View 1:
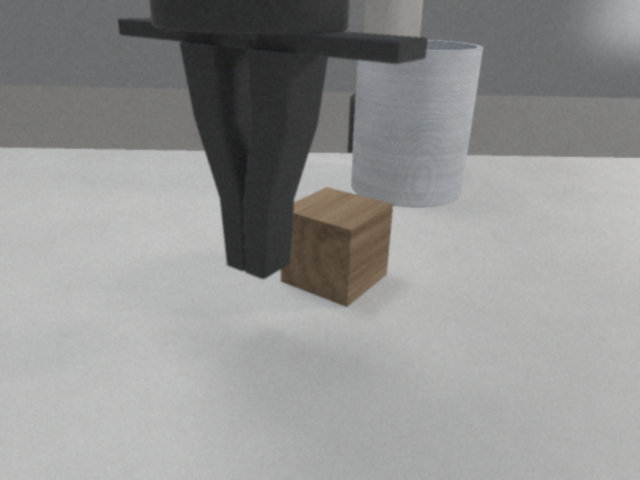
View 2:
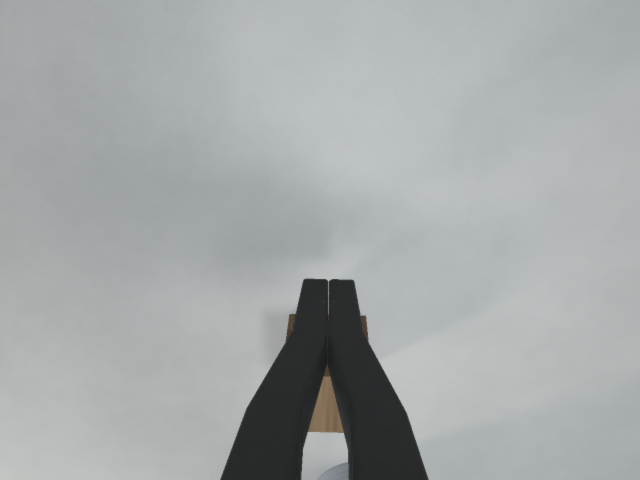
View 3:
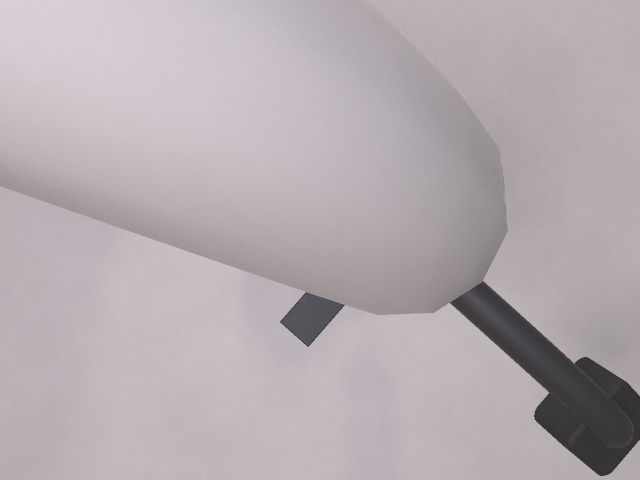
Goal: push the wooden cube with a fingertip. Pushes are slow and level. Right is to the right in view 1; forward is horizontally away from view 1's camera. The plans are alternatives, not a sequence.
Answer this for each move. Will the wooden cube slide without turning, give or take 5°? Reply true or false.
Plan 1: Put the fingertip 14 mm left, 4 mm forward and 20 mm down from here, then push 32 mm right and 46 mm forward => false
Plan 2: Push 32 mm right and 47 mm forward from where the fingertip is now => true
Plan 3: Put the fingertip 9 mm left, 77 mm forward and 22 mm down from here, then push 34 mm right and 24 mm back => true
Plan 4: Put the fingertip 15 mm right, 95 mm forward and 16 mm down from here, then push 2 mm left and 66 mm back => false
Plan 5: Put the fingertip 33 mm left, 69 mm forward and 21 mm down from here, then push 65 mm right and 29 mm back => false
